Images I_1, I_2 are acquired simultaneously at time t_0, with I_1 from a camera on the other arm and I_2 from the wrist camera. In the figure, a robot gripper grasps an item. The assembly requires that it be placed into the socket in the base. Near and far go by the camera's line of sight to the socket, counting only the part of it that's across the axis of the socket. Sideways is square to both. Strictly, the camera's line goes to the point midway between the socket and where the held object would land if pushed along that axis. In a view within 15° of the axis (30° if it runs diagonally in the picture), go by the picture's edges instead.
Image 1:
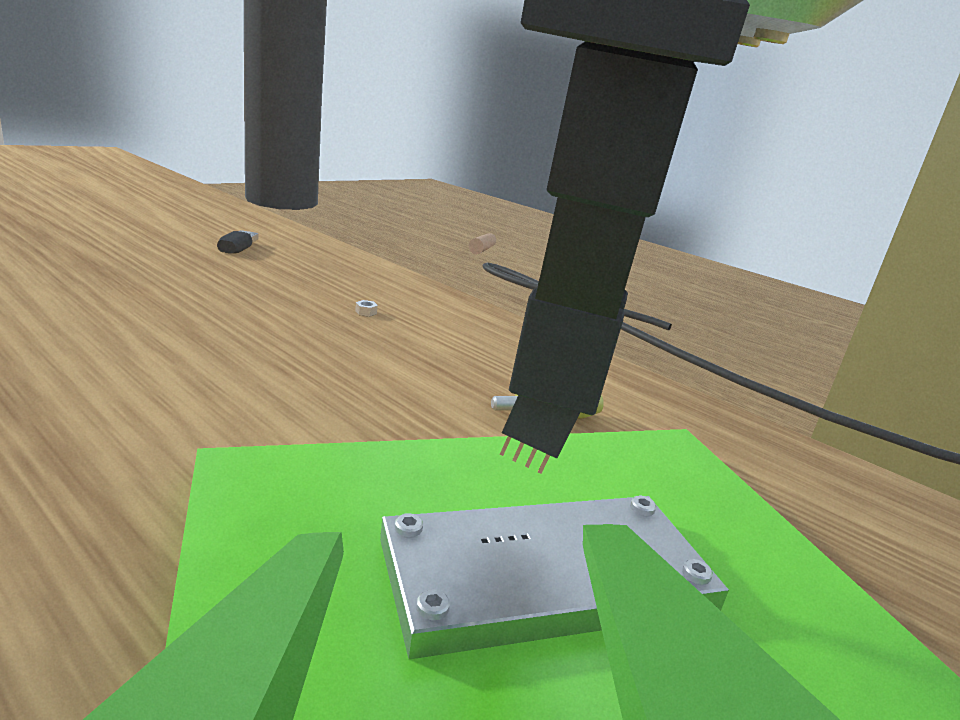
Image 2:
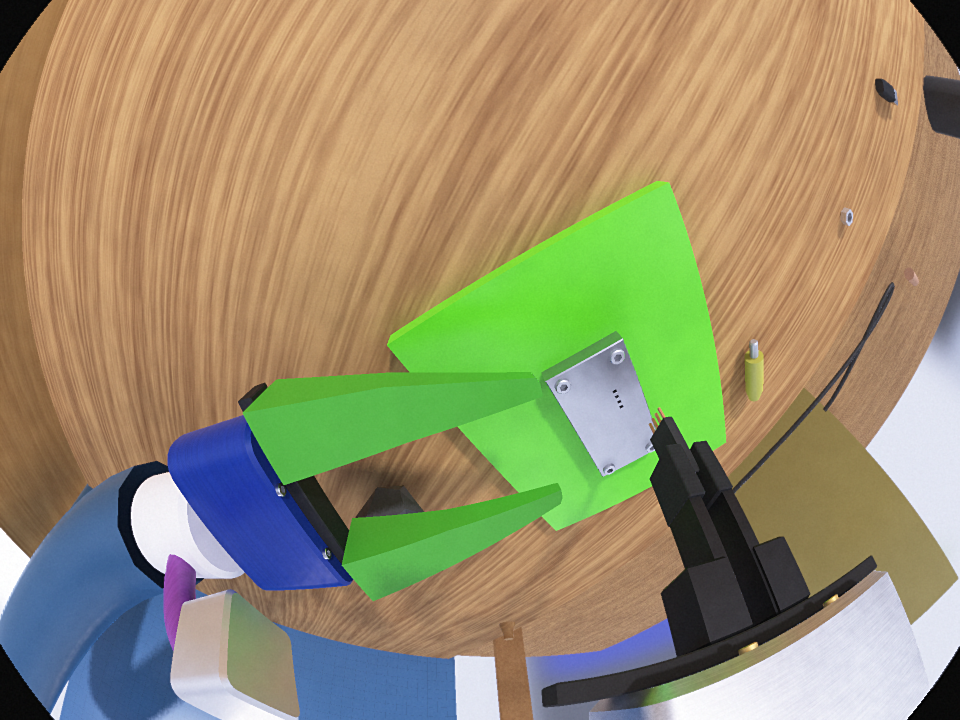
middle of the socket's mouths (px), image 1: x=505, y=538
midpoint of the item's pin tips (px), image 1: x=520, y=463
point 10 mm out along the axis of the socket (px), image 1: x=511, y=505
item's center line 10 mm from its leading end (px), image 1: x=535, y=430
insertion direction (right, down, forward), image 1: [-0.14, 0.90, 0.41]
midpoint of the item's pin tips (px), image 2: x=654, y=416
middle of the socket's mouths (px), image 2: x=618, y=399
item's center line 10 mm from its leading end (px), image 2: x=663, y=434
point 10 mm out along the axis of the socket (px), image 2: x=626, y=413
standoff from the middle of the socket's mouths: 14.6 mm
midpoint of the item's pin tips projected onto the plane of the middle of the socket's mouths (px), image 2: x=640, y=396
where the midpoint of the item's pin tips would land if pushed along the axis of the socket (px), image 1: x=511, y=510

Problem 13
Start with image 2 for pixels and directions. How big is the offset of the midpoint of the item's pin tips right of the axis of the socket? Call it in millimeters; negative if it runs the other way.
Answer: 9.4

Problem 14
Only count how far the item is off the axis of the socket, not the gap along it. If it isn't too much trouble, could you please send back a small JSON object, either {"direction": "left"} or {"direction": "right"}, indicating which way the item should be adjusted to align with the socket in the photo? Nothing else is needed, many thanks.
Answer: {"direction": "left"}

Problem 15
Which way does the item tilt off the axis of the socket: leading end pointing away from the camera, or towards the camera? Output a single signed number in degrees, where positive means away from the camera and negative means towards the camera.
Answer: -12

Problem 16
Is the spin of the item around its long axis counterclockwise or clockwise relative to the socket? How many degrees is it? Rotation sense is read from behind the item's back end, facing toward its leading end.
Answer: 32° clockwise

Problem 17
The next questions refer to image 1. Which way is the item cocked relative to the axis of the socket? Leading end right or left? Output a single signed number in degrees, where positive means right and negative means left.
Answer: -12
